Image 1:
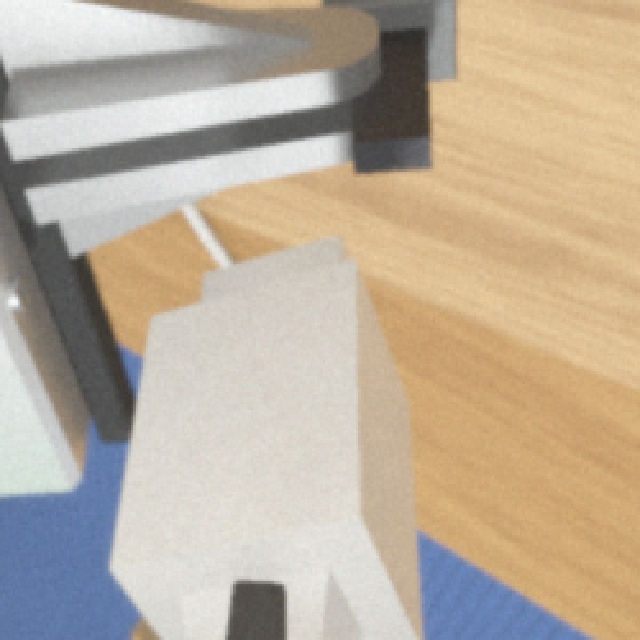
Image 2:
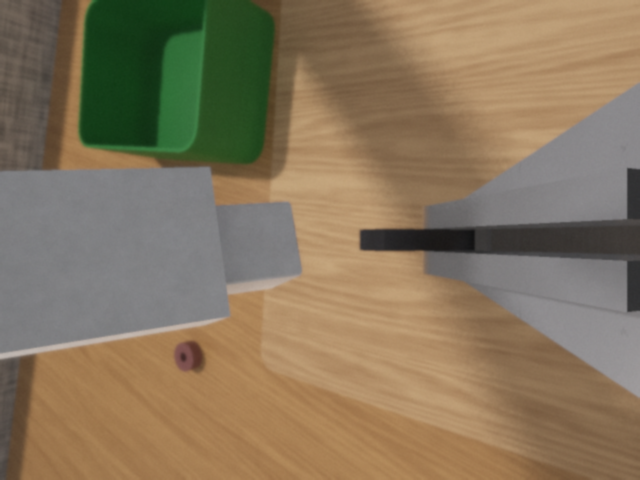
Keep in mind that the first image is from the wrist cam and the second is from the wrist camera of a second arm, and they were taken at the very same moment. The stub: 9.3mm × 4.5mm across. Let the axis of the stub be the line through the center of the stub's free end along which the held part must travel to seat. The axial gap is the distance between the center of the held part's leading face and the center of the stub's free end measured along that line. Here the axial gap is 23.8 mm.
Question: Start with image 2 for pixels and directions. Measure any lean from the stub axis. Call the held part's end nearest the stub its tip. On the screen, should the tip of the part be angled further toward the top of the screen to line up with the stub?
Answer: No

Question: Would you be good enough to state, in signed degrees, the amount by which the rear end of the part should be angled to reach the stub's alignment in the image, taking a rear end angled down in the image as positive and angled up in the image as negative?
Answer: -5°

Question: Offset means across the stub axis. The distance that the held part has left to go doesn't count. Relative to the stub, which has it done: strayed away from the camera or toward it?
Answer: toward

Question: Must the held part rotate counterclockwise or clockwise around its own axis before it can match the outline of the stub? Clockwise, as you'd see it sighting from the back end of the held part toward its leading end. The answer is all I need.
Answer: clockwise

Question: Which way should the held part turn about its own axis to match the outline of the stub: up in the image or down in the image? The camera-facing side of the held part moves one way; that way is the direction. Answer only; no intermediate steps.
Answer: down

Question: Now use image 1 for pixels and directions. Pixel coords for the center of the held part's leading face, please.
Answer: (287, 291)

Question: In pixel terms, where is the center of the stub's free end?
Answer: (392, 156)

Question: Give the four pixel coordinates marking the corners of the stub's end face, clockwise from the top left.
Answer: (351, 143), (431, 136), (432, 168), (354, 174)

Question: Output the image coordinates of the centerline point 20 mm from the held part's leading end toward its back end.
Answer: (281, 420)

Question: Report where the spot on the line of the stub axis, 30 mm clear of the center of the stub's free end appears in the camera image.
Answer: (394, 335)

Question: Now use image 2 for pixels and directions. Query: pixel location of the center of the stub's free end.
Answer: (371, 239)

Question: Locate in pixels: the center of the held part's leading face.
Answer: (280, 248)

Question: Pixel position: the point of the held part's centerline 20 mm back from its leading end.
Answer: (140, 262)

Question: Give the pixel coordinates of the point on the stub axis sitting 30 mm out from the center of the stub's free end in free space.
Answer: (222, 239)

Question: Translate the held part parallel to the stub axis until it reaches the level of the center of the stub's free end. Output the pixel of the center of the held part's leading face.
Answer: (406, 247)

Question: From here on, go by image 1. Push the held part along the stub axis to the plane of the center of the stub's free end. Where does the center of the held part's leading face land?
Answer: (296, 154)
